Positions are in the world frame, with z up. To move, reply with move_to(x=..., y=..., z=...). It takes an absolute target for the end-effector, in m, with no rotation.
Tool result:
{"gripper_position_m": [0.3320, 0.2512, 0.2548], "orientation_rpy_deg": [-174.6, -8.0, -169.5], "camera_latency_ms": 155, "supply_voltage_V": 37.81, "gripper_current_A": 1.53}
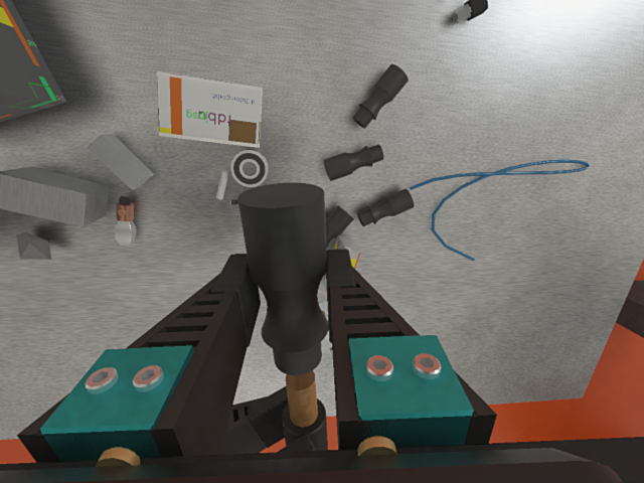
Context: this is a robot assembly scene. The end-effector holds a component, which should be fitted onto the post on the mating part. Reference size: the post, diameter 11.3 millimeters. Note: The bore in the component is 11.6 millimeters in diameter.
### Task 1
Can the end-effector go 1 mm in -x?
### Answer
move_to(x=0.3310, y=0.2512, z=0.2548)
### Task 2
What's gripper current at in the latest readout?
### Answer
1.53 A
